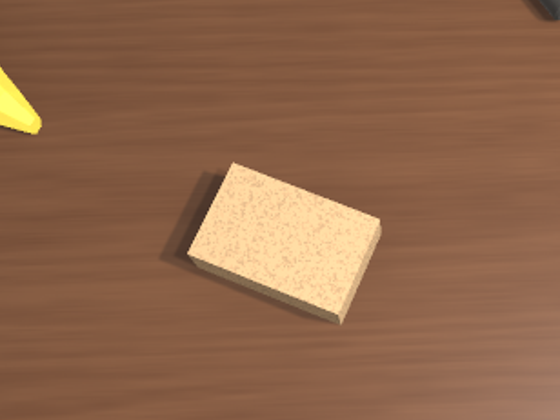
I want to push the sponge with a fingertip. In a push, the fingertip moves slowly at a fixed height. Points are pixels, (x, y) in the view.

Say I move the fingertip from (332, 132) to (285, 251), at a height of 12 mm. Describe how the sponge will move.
It slides along with almost no turn.
